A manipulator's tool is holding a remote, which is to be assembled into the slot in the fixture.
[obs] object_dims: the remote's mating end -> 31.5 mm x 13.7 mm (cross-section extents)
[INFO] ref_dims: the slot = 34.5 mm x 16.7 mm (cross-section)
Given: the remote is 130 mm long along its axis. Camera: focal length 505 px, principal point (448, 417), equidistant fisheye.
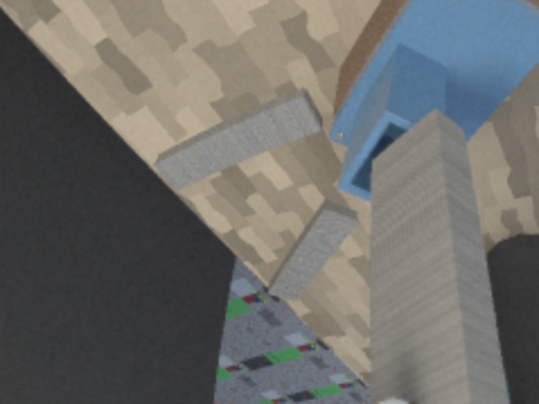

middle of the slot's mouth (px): (388, 164)
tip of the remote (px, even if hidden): (416, 143)
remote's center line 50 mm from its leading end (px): (423, 246)
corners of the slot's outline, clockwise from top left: (390, 124), (429, 143), (386, 200), (350, 185)
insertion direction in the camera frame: [0.00, -0.90, 0.43]
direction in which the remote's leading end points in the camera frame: [-0.08, -0.92, 0.37]
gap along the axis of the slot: 12.4 mm
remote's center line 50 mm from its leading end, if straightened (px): (408, 239)
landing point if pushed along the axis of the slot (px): (418, 125)
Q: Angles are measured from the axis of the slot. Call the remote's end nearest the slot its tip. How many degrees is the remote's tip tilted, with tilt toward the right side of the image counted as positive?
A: -5.3°
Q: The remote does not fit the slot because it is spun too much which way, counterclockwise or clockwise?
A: clockwise
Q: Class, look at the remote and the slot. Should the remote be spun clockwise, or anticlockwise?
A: anticlockwise
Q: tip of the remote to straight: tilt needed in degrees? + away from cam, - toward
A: +2.9°
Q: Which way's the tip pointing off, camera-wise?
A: Toward the camera.
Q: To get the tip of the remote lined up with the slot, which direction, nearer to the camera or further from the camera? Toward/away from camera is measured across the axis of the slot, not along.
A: further
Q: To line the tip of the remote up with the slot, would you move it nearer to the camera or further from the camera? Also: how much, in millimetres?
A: further, 19.7 mm
